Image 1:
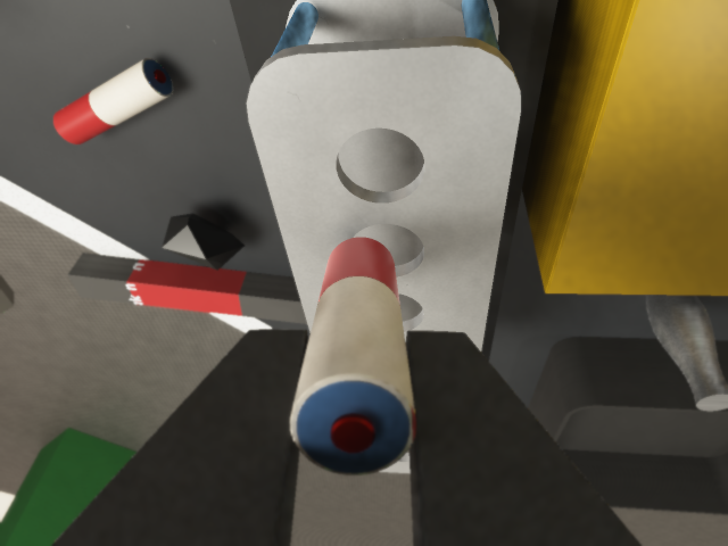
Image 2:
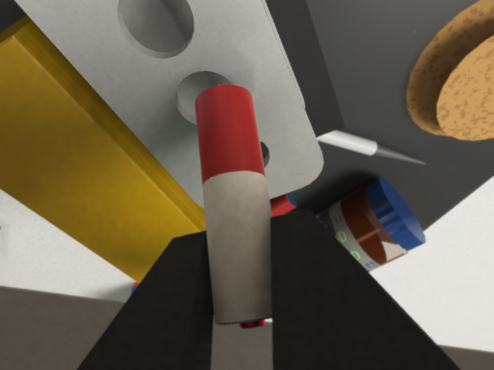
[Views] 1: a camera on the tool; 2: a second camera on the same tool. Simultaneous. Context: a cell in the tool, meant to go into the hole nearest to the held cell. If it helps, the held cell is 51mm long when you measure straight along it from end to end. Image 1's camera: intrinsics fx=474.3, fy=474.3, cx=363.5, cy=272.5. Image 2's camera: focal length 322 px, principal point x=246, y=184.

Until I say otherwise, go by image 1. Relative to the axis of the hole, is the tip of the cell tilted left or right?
left
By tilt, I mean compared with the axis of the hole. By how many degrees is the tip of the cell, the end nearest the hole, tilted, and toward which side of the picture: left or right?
2° to the left
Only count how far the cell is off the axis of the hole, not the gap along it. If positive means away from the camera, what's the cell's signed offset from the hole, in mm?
+0.9 mm
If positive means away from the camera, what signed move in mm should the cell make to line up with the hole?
-0.9 mm
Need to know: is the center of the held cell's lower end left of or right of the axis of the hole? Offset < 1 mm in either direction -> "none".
left
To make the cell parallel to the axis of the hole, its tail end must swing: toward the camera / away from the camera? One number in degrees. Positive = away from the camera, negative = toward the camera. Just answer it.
+26
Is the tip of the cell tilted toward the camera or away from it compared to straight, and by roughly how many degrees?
Away from the camera, 26°
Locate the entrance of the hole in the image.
x=386, y=252
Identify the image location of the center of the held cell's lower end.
x=360, y=268
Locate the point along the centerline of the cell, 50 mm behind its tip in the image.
x=353, y=429
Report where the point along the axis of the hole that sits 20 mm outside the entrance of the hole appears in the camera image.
x=380, y=327
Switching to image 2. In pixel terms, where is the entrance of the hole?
x=207, y=100
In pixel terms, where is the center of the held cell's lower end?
x=224, y=101
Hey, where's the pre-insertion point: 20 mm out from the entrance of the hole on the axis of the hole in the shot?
x=203, y=148
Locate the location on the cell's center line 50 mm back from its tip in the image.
x=251, y=319
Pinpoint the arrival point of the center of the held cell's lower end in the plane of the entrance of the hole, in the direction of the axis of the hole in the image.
x=224, y=92
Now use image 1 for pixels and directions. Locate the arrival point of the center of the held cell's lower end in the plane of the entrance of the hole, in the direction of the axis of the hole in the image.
x=362, y=252
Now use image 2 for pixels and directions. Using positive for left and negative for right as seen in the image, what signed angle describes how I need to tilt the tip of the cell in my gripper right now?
-8°
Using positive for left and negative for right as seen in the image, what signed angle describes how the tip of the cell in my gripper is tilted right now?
8°
